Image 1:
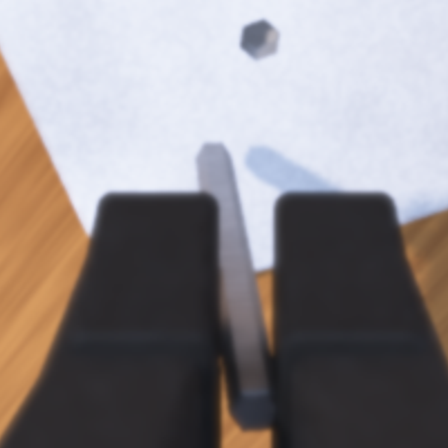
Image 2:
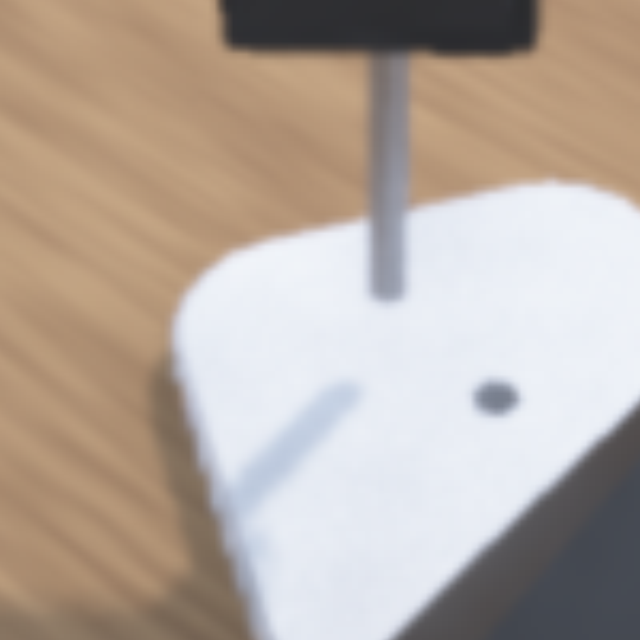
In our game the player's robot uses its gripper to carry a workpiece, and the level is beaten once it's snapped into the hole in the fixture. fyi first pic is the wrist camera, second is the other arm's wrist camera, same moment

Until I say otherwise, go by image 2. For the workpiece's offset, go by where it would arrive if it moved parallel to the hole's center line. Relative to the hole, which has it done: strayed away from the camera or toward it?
away
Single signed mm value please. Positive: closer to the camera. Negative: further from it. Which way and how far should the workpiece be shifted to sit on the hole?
5.9
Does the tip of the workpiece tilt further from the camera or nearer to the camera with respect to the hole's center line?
Further
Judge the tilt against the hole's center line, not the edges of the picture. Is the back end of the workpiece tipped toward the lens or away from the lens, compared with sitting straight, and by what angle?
Toward the lens, 3.7°
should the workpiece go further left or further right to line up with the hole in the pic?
further right
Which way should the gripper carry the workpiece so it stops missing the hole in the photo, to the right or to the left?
It should carry it to the right.
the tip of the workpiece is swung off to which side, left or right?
left
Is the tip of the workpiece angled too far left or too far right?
Too far left
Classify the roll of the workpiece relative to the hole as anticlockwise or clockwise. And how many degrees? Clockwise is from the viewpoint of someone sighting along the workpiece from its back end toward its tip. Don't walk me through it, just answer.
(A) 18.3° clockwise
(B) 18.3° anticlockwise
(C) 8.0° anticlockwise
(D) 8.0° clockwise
A
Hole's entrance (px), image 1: [260, 39]
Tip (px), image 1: [213, 156]
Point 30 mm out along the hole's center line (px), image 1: [268, 145]
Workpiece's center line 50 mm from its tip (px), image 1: [251, 384]
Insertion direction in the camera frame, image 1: [-0.02, -0.53, 0.85]
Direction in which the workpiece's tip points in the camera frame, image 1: [-0.08, -0.48, 0.87]
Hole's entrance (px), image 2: [495, 397]
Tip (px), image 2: [387, 290]
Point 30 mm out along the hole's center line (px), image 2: [493, 156]
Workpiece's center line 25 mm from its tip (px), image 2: [389, 97]
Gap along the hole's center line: 8.3 mm
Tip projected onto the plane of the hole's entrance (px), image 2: [390, 353]
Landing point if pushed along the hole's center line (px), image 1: [213, 127]
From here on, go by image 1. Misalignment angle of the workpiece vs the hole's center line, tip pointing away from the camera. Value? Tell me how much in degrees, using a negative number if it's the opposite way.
2.5
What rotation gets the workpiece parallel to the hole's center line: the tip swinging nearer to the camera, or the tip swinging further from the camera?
Nearer
